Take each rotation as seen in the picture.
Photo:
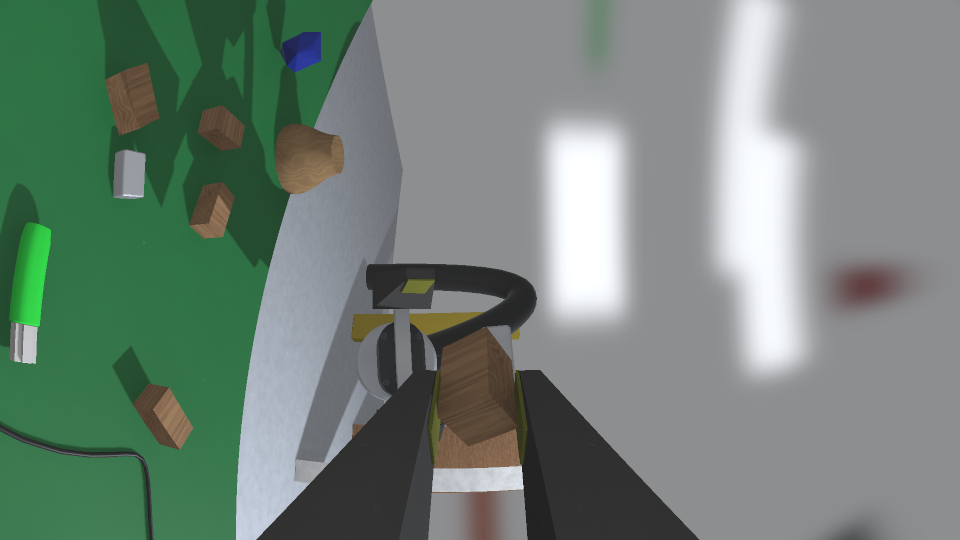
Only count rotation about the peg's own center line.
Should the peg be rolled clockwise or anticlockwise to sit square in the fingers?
clockwise
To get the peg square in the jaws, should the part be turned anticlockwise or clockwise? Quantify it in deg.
clockwise, 32 degrees
